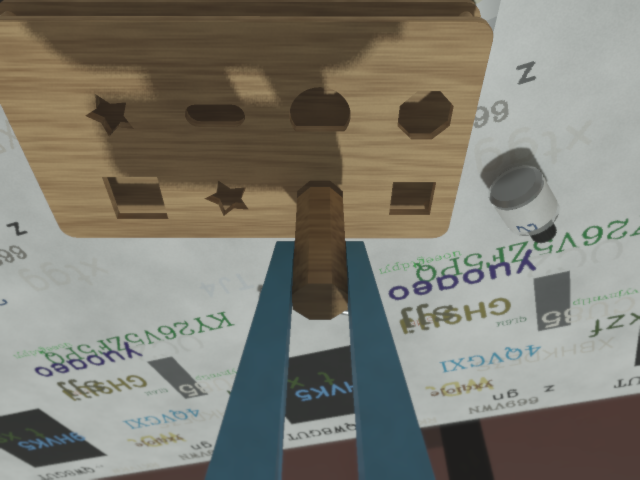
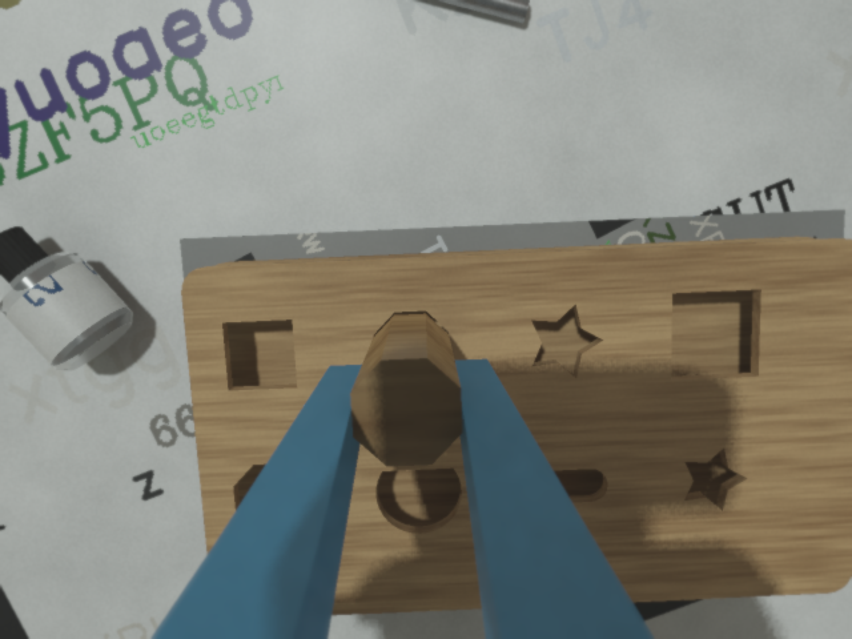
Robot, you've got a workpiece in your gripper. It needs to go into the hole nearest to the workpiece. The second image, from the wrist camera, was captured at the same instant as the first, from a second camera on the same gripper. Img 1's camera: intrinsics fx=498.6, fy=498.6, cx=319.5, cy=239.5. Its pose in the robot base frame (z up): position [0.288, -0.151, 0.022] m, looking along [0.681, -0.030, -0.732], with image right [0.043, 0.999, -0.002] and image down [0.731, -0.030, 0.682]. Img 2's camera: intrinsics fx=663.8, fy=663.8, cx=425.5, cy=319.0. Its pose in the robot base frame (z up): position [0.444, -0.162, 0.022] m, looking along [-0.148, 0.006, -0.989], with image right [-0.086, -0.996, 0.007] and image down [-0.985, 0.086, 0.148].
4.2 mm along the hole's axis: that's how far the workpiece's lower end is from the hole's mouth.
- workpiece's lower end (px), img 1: [319, 205]
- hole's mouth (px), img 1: [320, 198]
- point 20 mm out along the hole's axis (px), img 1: [319, 231]
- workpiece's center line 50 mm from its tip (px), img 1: [319, 302]
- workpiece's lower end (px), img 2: [411, 351]
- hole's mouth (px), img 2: [411, 348]
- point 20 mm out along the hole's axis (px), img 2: [410, 366]
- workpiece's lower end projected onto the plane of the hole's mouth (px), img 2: [411, 348]
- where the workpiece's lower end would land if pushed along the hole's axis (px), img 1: [320, 198]
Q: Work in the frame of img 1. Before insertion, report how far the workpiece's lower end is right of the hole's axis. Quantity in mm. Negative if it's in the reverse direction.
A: 0.0
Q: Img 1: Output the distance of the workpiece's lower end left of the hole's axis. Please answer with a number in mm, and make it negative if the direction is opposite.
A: 0.0
